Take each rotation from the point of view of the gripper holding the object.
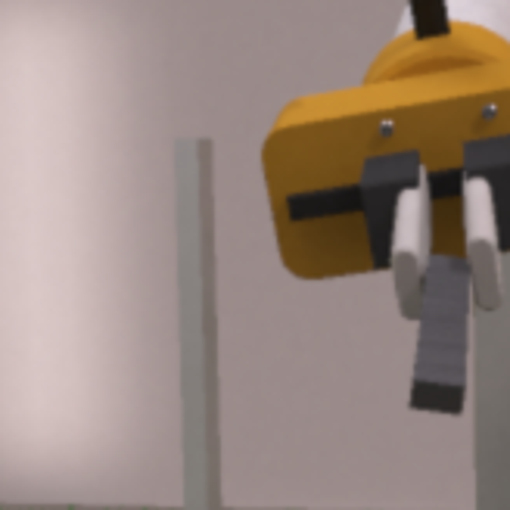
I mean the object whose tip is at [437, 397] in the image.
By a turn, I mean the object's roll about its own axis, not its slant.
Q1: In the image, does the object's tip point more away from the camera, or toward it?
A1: Toward
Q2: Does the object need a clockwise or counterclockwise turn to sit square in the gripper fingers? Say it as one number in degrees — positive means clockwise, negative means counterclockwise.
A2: 16
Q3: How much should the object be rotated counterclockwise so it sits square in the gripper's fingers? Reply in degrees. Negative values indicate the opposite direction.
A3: -16
